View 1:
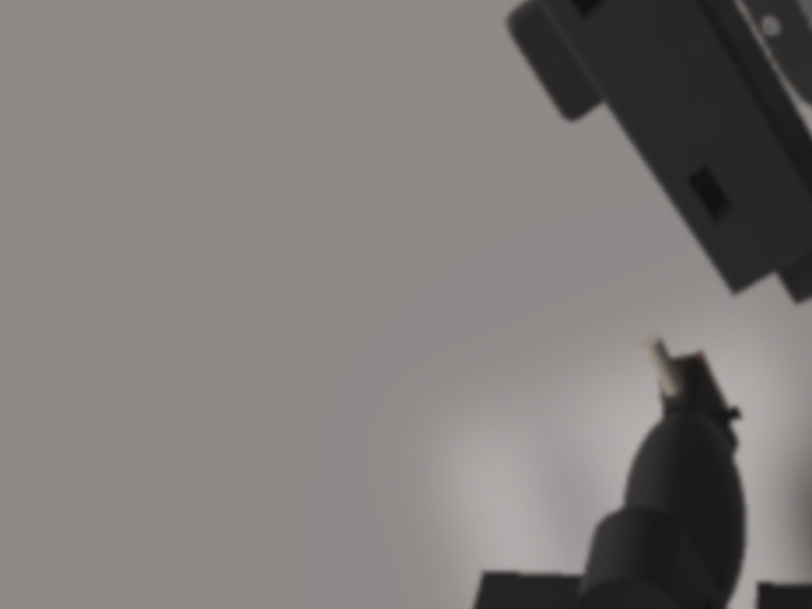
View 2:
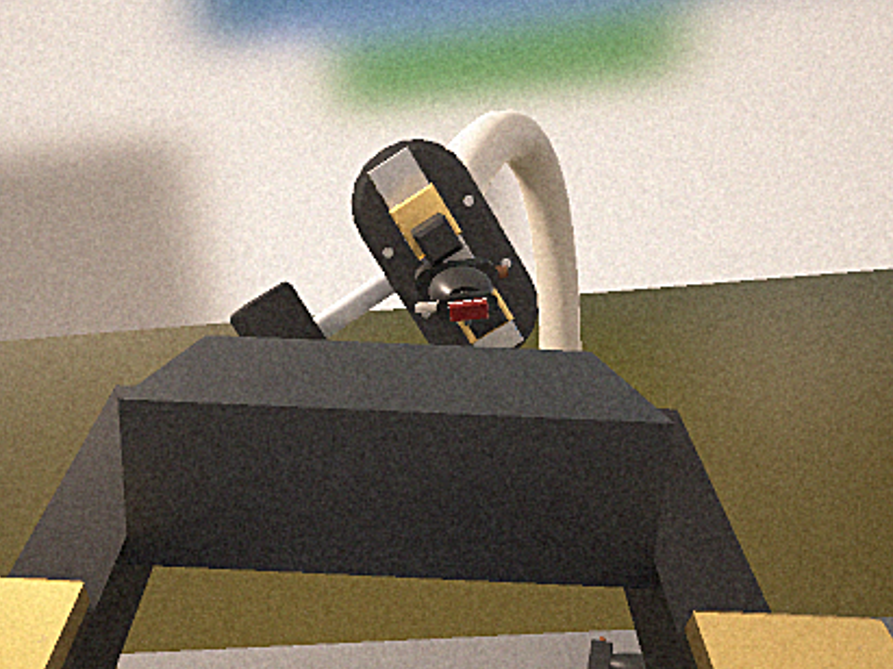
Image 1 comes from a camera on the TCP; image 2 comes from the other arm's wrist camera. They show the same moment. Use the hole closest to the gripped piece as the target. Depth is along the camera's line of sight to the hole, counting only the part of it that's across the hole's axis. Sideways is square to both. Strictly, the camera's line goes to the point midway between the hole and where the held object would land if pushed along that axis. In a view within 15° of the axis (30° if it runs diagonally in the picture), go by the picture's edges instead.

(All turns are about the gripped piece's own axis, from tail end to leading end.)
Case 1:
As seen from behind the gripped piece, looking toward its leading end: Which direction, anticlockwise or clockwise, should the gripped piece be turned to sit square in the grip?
Clockwise
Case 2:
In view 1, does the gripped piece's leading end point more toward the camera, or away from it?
Away
